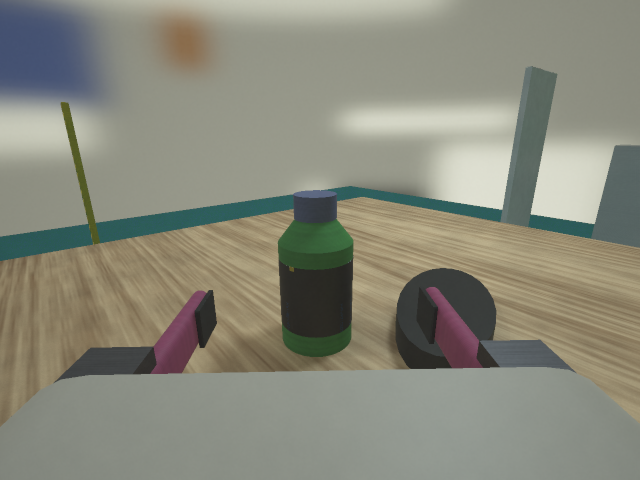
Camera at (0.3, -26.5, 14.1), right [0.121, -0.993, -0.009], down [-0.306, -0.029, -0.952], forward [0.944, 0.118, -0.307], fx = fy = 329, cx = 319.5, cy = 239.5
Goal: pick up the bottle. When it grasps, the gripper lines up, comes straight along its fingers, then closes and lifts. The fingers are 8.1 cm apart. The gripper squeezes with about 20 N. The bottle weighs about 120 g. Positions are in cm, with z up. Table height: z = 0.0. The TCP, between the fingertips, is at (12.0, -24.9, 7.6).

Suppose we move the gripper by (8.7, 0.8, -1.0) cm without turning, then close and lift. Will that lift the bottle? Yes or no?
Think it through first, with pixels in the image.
Open fingertips: (261, 254) and (383, 252)
Their height above the table: 6.6 cm
Way in: clear.
The fingers overlap it by 2.1 cm from their tips.
Width at the pads: 4.9 cm
Once gripped, the pads press on it about 15° from head-on.
Weight: about 120 g
Center of mass: (316, 279)
The pads can hold that.
Answer: Yes
